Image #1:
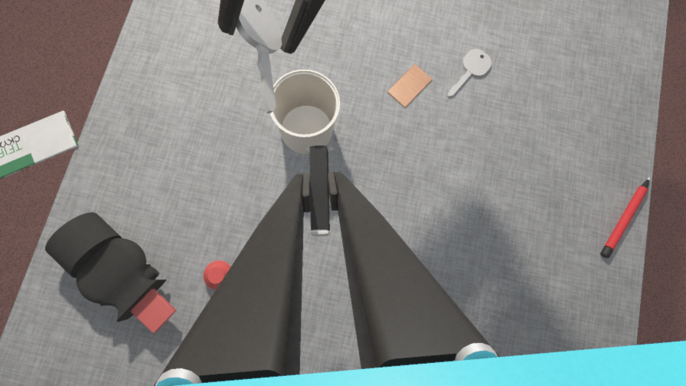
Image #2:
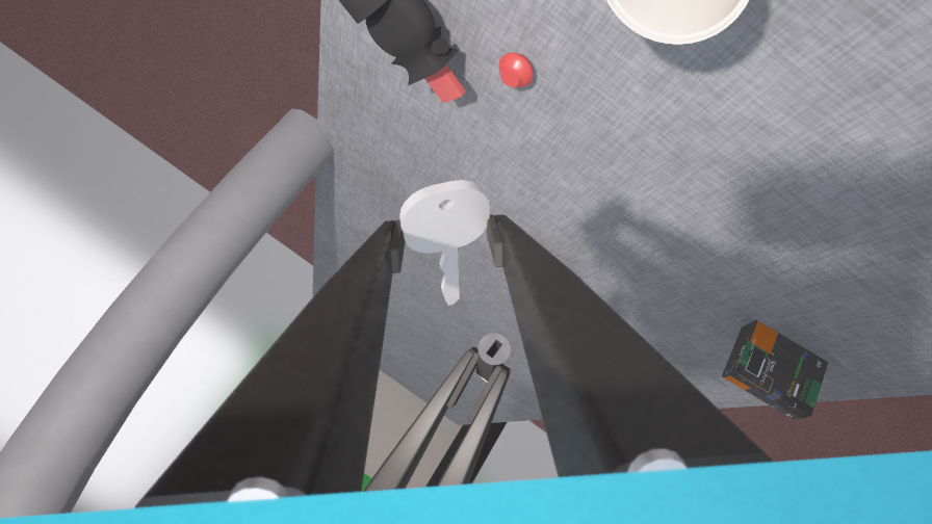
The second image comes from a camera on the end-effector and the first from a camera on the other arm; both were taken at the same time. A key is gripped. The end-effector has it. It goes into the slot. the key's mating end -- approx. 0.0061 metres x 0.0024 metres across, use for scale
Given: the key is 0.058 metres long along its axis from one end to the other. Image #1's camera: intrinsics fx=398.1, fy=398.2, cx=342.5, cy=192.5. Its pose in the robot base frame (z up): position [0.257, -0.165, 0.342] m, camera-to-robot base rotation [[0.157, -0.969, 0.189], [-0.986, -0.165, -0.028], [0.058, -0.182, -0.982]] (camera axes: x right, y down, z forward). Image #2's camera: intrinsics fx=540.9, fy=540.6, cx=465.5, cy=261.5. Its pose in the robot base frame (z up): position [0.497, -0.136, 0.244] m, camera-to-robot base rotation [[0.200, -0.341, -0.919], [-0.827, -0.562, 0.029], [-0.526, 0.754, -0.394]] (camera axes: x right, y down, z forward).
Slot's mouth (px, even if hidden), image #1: (319,149)
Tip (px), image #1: (269,112)
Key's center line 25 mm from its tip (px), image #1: (263,61)
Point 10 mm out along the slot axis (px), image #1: (318,125)
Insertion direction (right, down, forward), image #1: [0.02, 0.99, -0.12]
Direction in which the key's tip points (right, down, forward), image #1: [0.17, 0.94, -0.29]
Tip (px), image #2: (450,302)
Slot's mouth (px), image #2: (494,348)
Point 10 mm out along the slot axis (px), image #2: (496,341)
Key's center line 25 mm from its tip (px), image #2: (447,260)
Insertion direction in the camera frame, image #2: [-0.01, 0.40, 0.92]
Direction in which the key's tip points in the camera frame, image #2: [0.01, 0.59, 0.81]
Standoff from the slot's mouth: 16.5 mm
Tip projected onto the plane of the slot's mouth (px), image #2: (450,316)
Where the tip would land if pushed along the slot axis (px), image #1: (269,150)

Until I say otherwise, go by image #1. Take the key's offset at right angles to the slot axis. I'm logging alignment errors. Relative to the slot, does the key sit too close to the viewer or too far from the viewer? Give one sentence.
It sits too far from the viewer.

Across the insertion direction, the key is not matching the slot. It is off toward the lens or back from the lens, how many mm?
Back from the lens, 3.2 mm.

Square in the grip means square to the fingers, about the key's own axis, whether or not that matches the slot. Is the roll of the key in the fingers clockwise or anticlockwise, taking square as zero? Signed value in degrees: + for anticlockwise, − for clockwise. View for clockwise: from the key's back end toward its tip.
13

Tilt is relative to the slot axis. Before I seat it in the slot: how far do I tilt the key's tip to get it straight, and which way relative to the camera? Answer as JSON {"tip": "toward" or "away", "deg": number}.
{"tip": "away", "deg": 11}

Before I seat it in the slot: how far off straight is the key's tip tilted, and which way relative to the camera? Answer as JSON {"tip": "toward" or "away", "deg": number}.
{"tip": "toward", "deg": 11}

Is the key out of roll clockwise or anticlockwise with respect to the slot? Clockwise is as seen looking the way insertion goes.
Clockwise

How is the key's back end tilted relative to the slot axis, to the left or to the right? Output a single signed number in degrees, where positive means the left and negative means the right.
7

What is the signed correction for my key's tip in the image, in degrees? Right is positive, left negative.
-7°

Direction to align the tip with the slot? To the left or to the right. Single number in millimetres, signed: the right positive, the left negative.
20.3

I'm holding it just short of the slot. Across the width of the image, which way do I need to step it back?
To the right.
